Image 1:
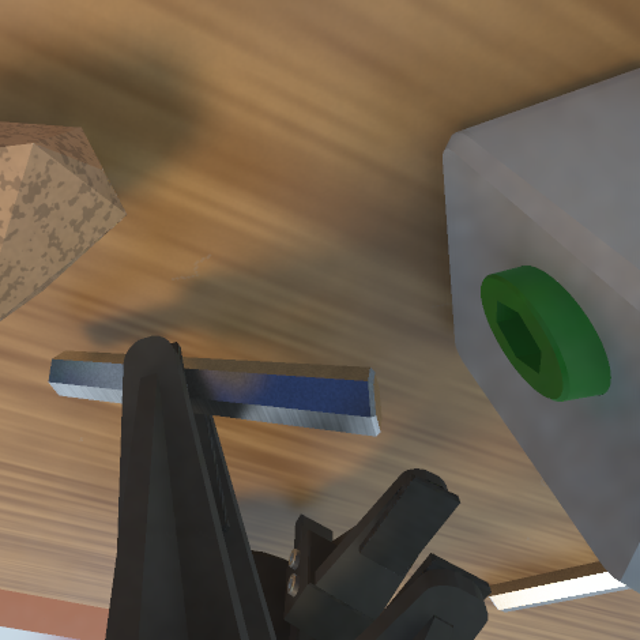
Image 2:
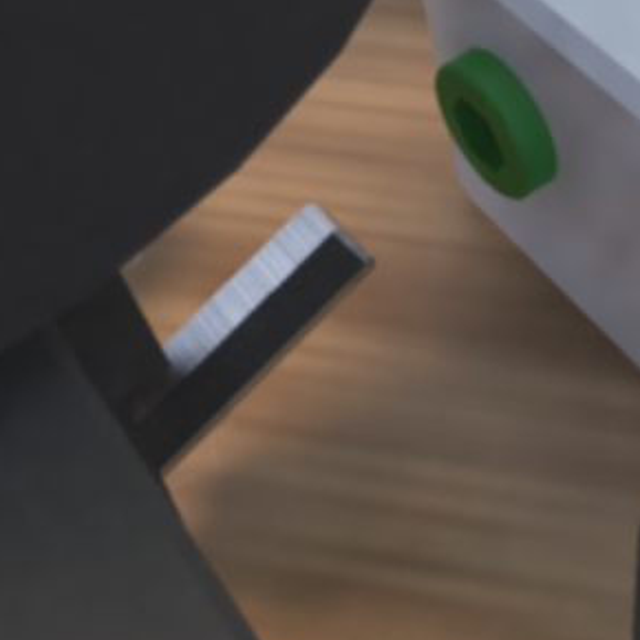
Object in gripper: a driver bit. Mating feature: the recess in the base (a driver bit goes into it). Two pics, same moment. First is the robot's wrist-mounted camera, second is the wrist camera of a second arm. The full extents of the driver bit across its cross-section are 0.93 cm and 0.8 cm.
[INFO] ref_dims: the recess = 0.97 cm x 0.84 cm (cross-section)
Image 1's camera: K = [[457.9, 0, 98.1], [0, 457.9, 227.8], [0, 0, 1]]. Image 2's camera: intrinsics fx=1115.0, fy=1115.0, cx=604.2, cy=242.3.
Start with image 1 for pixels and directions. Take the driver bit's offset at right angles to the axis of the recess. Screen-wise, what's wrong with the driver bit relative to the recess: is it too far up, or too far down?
It's too far down on the screen.

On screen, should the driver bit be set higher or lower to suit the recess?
higher

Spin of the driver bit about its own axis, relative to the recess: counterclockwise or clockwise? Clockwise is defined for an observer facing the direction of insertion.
Counterclockwise

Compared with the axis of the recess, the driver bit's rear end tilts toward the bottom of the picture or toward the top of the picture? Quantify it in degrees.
Up, 17°

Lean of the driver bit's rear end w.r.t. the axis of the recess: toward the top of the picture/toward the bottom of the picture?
Up

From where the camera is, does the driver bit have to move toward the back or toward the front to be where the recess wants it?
front

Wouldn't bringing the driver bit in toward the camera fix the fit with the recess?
Yes

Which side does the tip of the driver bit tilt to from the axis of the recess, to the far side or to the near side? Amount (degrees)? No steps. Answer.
Near side, 11°

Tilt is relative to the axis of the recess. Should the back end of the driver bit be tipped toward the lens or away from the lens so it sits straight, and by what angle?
Toward the lens, 11°
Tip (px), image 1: (377, 401)
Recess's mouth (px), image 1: (517, 336)
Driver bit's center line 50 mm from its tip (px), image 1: (93, 375)
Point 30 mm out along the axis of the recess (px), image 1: (281, 387)
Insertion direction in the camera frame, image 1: [0.89, -0.33, -0.31]
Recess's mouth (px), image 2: (478, 135)
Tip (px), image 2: (346, 232)
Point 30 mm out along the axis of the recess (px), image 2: (226, 289)
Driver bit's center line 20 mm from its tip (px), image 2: (194, 382)
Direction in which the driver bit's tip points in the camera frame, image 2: [0.70, -0.71, 0.08]
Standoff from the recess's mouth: 18.3 mm
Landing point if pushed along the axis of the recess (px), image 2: (498, 138)
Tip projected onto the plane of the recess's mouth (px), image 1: (530, 371)

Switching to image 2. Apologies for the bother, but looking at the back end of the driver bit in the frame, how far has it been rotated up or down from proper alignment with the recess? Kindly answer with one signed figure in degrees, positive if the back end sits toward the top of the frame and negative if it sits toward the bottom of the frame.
-13°

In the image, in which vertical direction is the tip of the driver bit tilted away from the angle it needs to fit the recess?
Up
